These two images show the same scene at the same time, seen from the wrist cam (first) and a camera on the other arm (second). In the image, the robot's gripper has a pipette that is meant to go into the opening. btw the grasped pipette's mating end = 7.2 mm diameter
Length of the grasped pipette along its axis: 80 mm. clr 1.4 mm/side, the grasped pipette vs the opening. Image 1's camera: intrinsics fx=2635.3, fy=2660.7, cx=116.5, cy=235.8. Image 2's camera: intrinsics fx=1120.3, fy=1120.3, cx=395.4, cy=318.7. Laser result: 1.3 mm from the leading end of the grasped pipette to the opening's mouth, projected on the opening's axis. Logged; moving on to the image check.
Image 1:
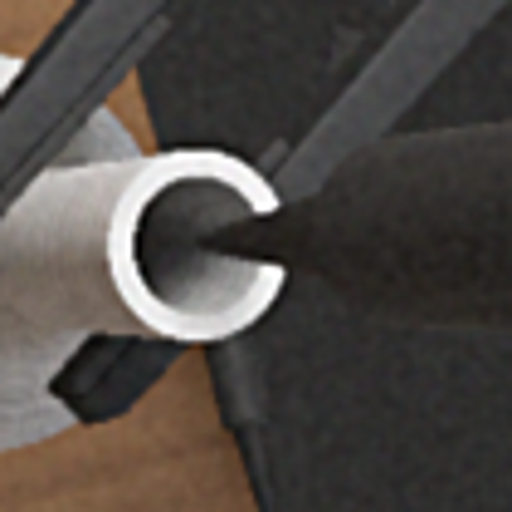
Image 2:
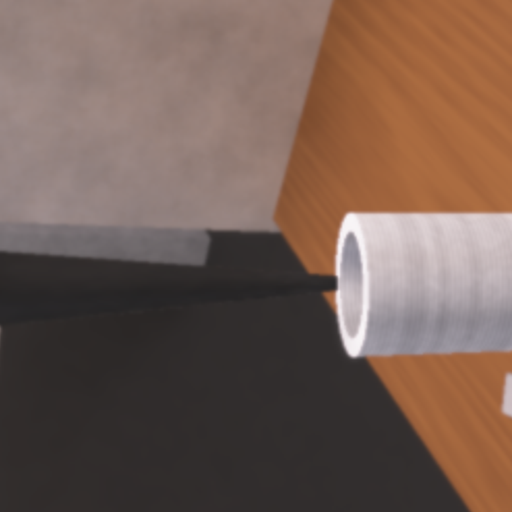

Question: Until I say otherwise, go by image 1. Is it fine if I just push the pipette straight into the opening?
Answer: Yes. It's lined up and straight, so guide it straight in.
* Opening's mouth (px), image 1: [199, 245]
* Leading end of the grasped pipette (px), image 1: [205, 241]
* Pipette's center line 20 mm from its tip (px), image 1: [308, 236]
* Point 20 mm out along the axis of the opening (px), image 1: [300, 242]
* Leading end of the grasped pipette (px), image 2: [337, 283]
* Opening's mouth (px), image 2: [351, 285]
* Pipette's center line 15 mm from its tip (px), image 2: [171, 285]
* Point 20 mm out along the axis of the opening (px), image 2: [129, 289]
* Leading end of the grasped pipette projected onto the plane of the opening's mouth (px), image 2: [351, 282]
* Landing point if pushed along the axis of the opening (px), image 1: [199, 241]
